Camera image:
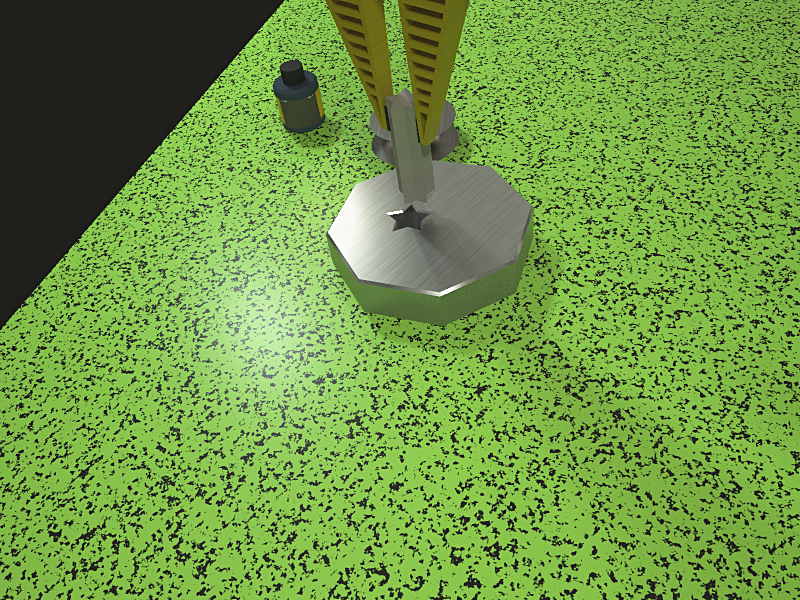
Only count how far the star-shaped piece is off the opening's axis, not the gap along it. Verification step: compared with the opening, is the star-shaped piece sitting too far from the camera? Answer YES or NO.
YES
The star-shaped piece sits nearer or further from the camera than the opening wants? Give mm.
Further, 4.2 mm.
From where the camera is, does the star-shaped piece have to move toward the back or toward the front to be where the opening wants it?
front
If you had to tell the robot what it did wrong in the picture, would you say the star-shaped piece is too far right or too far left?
I'd say it's too far right.
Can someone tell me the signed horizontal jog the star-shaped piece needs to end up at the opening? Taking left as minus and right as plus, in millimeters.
-6.6 mm
